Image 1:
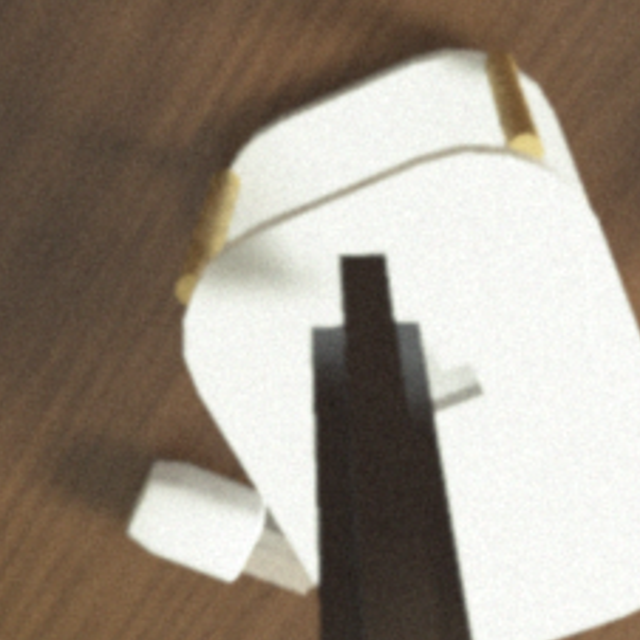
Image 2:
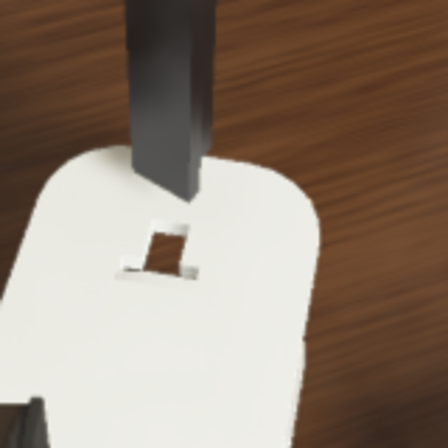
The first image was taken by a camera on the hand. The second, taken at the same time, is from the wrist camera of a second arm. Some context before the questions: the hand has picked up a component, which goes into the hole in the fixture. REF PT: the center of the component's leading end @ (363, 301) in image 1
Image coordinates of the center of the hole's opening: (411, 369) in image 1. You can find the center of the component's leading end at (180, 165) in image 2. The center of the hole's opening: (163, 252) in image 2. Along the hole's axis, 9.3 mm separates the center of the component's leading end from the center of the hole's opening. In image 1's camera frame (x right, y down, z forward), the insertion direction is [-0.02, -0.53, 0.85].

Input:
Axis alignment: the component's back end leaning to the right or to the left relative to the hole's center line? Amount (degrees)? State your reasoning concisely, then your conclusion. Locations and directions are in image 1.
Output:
Leading end at (363, 301)
50 mm back along its center line: (389, 555)
If it were straight, that would be at (358, 525)
The difference has a component of 30.4 px to the right
At about 10.35 px/mm, that's 30.4 / 10.35 = 2.9 mm
Its back end leans asin(2.9 / 50) = 3° that way, so its leading end points to the left
Answer: 3° right

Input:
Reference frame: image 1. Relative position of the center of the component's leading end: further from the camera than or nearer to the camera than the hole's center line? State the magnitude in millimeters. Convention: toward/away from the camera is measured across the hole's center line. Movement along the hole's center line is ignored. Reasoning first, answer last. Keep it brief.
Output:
Image 1: leading end at (363, 301), hole at (411, 369)
Image 2: leading end at (180, 165), hole at (163, 252)
Let g be the gap along the axis, d the offset away from image 1's camera, and s the offset to the right in image 1
s ≈ -6.3 mm
In image 1 it looks -9.1 mm out along the axis: 0.48 g + 0.88 d + 0.03 s = -9.1
In image 2 it looks 18.4 mm out along the axis: 0.58 g - 0.65 d - 0.48 s = 18.4
Solving: g = 9.4 mm, d = -15.3 mm
Answer: 15.3 mm nearer

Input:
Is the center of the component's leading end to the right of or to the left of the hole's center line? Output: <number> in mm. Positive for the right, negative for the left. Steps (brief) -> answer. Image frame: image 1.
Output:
Leading end at (363, 301), hole at (411, 369)
Gap along the axis ≈ 9.3 mm
Pushed straight in, it lands at (364, 272)
Its miss has a component of 45.2 px to the left
Scale that way ≈ 7.16 px/mm
Offset = 45.2 / 7.16 = 6.3 mm
Answer: -6.3

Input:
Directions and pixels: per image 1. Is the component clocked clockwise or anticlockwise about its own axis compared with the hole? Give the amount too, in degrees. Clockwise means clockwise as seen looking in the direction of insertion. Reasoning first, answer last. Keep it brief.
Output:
Across its leading end, its midline runs from (308, 304) to (419, 298)
Matched to the hole, that would run from (313, 322) to (414, 280)
So it's rolled about 23° clockwise
Answer: 23° clockwise

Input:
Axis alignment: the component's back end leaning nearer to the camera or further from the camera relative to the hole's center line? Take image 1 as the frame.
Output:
Further

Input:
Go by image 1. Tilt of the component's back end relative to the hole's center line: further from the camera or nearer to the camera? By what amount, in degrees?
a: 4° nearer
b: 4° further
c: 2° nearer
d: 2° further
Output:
b
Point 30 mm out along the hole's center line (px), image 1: (416, 485)
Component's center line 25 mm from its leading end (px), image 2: (180, 94)
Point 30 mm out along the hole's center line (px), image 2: (161, 161)
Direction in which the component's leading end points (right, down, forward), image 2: [-0.04, 0.60, 0.80]
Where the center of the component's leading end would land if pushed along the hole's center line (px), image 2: (180, 192)

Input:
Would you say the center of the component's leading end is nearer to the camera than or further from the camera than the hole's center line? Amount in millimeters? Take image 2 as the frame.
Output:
16.0 mm further

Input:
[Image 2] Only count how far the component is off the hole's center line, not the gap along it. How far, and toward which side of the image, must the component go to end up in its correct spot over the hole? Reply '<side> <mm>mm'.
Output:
left 3.8mm

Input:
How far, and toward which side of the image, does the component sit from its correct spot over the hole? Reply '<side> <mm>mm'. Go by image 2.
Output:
right 3.8mm
